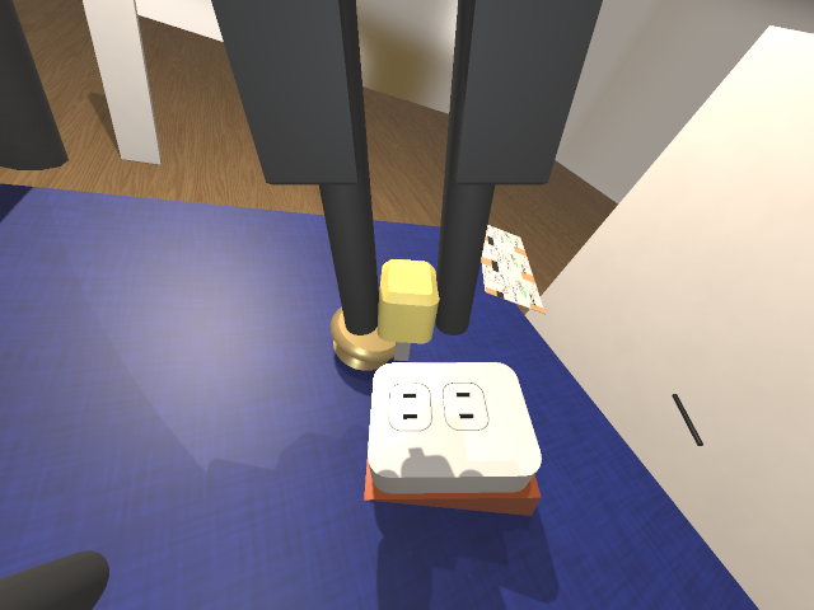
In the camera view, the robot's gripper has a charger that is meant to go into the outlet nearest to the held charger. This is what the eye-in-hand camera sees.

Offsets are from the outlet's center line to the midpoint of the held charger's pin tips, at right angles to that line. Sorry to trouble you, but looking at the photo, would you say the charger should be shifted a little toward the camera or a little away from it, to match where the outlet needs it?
toward
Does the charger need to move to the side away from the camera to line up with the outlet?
No
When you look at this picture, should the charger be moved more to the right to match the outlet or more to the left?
right
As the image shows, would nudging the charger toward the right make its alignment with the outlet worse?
No
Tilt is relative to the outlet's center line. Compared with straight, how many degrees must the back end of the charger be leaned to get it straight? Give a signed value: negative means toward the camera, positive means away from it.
-5°
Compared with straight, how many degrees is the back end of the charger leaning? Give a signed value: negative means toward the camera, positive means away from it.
+5°
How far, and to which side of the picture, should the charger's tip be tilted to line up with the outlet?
5° to the right
